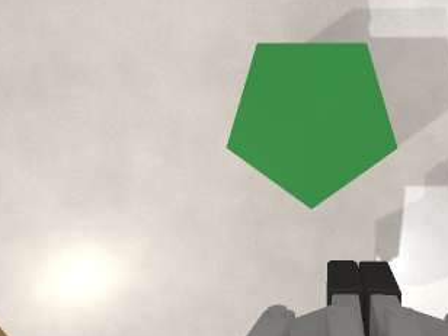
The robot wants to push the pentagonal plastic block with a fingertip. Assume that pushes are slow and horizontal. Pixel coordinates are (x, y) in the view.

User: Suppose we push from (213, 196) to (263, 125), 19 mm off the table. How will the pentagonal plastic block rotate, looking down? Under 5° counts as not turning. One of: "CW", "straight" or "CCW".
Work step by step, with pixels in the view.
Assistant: In the view, it goes mostly up.
The center of mass is at (313, 121).
The push's line passes left of the center of mass.
Pushing up, left of the center of mass, turns it clockwise.
Answer: CW
